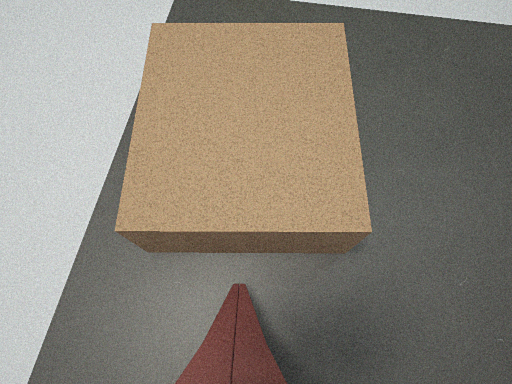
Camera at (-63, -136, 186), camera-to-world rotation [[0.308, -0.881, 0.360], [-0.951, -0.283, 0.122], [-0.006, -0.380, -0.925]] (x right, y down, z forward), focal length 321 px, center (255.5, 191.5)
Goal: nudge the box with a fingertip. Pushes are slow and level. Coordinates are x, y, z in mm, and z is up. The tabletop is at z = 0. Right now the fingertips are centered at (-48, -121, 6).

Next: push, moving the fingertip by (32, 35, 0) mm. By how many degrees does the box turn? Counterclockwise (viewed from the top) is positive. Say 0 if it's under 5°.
-12
